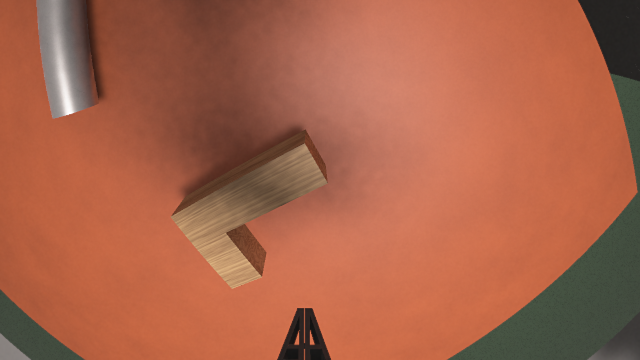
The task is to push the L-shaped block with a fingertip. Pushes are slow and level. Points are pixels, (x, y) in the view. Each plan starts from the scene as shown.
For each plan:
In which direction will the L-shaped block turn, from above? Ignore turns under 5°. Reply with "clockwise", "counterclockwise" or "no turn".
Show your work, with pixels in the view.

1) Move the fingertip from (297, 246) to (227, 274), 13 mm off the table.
Center of mass: (242, 210)
Looking along the push, its line passes 46 mm left of the center of mass.
Pushing on the left turns it clockwise.
Answer: clockwise

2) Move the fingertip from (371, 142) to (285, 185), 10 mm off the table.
Center of mass: (242, 210)
The line of the push goes through the center of mass.
That leaves almost no lever to turn it.
Answer: no turn

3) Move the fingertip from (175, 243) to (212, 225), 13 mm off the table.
Center of mass: (242, 210)
Looking along the push, its line passes 1 mm right of the center of mass.
That leaves almost no lever to turn it.
Answer: no turn

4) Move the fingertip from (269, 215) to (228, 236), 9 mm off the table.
Center of mass: (242, 210)
Looking along the push, its line passes 16 mm left of the center of mass.
Pushing on the left turns it clockwise.
Answer: clockwise

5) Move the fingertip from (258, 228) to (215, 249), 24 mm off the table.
Center of mass: (242, 210)
Looking along the push, its line passes 14 mm left of the center of mass.
Pushing on the left turns it clockwise.
Answer: clockwise

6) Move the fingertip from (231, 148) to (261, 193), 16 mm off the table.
Center of mass: (242, 210)
Looking along the push, its line passes 20 mm left of the center of mass.
Pushing on the left turns it clockwise.
Answer: clockwise
